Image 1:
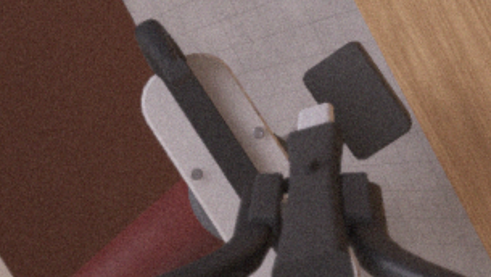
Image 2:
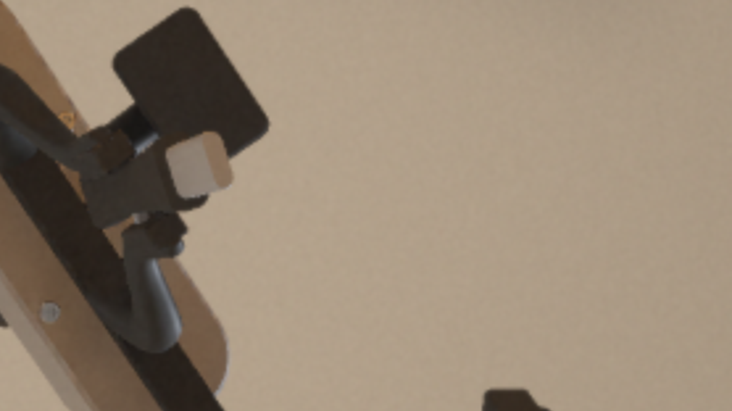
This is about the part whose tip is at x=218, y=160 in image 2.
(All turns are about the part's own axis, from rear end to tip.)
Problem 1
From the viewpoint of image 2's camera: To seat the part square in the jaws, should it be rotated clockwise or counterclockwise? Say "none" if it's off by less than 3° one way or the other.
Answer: Counterclockwise
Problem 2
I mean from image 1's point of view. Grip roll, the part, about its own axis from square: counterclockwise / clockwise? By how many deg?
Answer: 16° counterclockwise
